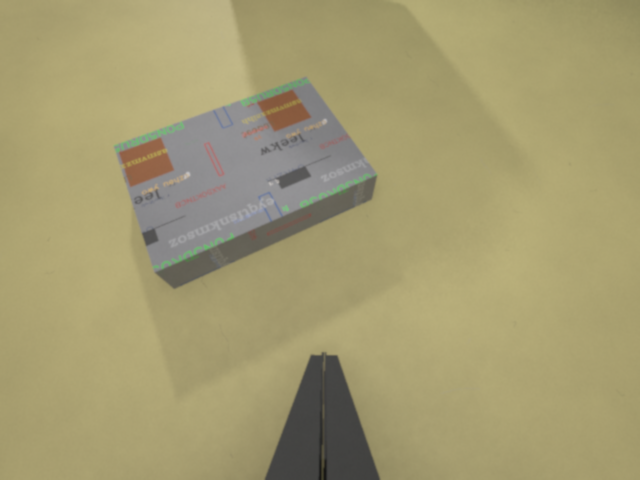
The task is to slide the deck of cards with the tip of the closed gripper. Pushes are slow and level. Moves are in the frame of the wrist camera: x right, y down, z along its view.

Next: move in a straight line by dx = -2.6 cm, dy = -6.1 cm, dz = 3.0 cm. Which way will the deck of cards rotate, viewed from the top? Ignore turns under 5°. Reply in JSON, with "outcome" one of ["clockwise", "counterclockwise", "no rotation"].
{"outcome": "no rotation"}
